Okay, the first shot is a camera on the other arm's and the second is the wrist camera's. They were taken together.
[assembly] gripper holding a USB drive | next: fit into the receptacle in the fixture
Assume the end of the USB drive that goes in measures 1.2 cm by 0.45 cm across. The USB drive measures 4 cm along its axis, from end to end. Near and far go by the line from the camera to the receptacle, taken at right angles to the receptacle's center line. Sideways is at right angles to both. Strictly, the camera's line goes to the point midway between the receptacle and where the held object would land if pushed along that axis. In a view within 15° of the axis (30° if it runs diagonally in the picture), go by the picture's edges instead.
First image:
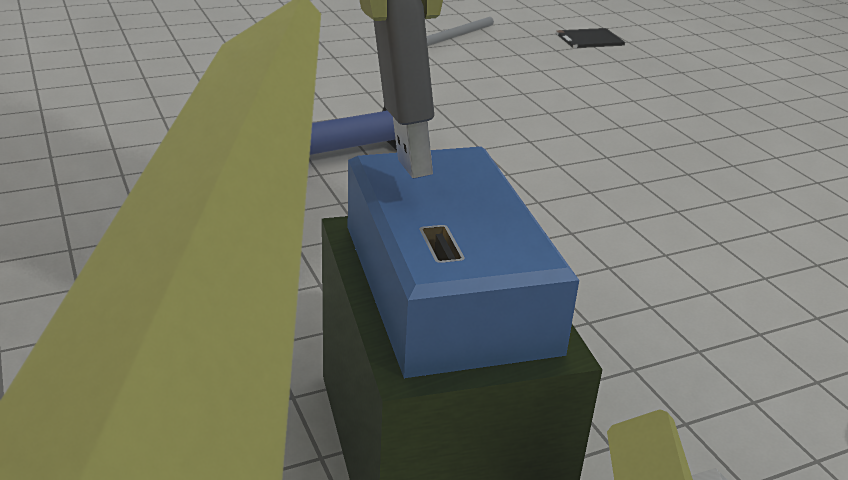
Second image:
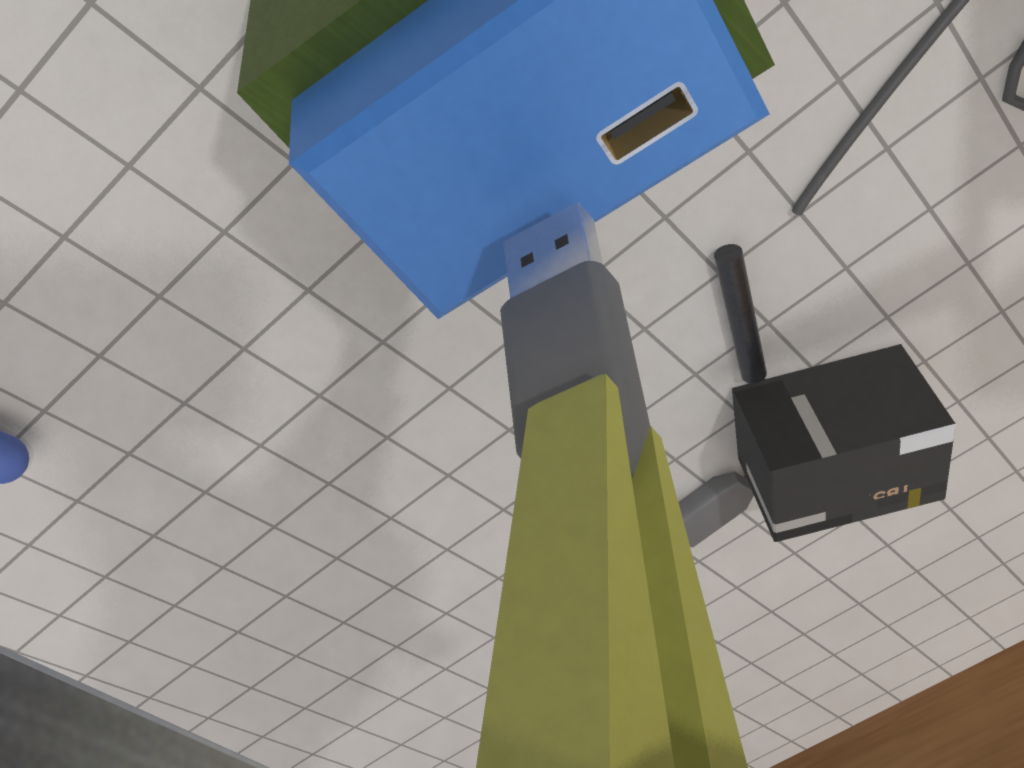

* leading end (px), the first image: [415, 167]
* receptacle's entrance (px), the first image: [441, 243]
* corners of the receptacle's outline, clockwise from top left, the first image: [422, 228], [444, 226], [461, 258], [438, 261]
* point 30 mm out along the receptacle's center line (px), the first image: [451, 103]
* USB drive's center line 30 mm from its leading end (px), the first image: [399, 25]
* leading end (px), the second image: [548, 230]
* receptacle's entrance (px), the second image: [646, 124]
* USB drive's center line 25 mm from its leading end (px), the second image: [572, 375]
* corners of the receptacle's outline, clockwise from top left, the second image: [599, 136], [679, 85], [694, 111], [616, 161]
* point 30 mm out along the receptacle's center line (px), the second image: [711, 249]
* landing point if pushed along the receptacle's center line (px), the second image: [538, 200]
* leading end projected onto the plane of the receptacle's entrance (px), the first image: [413, 199]
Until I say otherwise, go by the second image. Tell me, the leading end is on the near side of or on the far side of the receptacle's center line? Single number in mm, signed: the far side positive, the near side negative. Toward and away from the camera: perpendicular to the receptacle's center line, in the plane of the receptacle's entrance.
4.3
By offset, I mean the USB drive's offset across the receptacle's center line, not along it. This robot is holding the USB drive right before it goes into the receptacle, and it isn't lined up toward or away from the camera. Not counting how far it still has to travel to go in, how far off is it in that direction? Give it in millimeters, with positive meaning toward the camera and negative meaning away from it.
-4.3 mm
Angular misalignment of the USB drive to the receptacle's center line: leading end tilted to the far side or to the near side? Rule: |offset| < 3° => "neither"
near side
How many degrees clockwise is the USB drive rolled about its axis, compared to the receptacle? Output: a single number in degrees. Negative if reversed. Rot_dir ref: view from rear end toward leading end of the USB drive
-1
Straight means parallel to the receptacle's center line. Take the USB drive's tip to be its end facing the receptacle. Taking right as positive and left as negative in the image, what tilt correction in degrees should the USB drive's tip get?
-6°
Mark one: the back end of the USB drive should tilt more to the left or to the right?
right
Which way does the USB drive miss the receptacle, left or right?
left
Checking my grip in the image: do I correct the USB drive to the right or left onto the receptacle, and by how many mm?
Right, 17.6 mm
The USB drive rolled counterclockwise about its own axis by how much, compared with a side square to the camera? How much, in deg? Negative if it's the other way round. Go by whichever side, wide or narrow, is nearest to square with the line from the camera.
24
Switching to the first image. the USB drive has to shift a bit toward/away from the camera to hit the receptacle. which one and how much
toward, 16.9 mm
